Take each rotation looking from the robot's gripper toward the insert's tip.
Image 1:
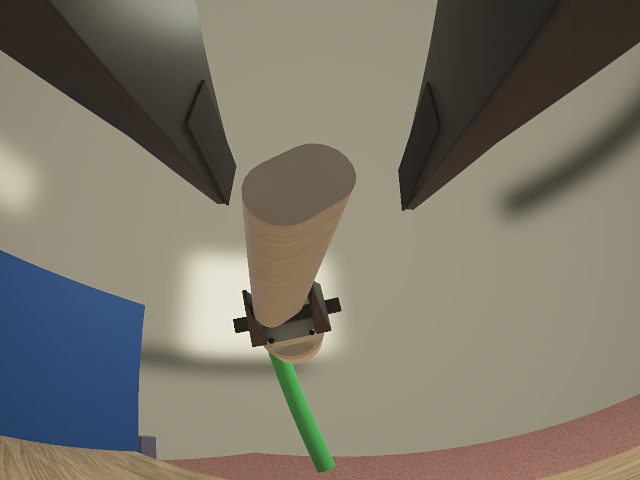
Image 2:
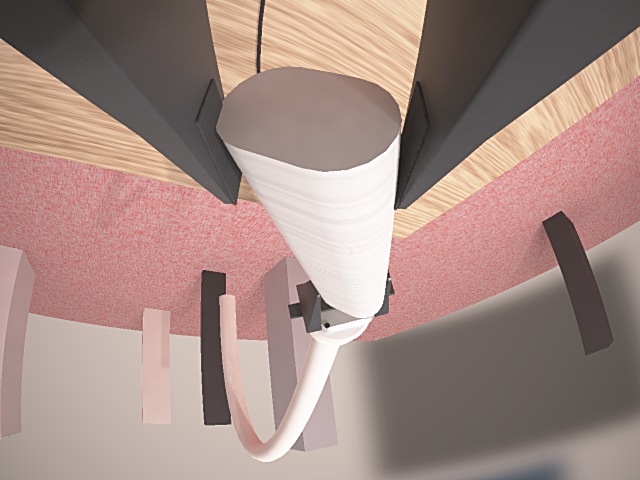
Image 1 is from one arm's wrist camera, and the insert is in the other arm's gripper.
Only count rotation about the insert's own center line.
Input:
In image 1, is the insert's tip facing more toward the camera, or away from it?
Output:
Toward
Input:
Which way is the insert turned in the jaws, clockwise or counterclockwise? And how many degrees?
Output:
25° clockwise
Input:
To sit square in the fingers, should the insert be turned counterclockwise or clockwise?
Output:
Counterclockwise
